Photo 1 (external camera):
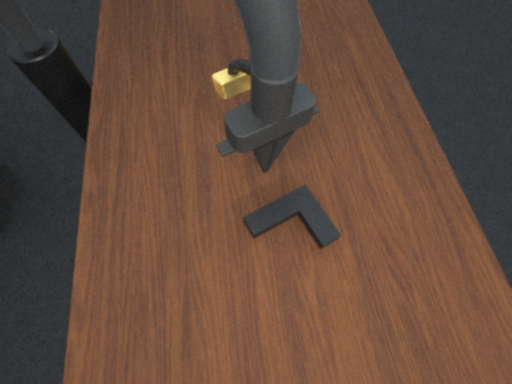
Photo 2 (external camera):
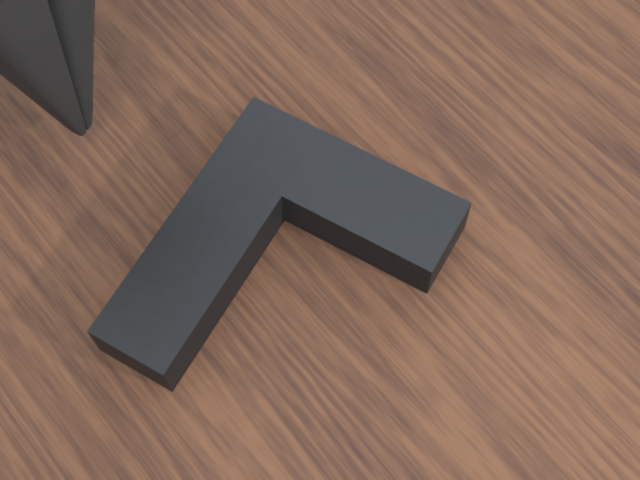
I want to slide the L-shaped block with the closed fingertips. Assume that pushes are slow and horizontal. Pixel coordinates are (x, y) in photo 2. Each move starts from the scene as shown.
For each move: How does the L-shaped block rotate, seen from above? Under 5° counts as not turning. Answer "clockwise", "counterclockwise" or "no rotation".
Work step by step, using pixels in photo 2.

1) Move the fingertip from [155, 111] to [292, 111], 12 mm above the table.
Center of mass: [272, 229]
Looking along the push, its line passes 46 mm left of the center of mass.
Pushing on the left turns it clockwise.
Answer: clockwise

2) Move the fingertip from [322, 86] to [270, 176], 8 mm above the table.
Center of mass: [272, 229]
Looking along the push, its line passes 11 mm right of the center of mass.
Pushing on the right turns it counterclockwise.
Answer: counterclockwise

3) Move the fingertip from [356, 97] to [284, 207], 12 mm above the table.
Center of mass: [272, 229]
The line of the push goes through the center of mass.
That leaves almost no lever to turn it.
Answer: no rotation
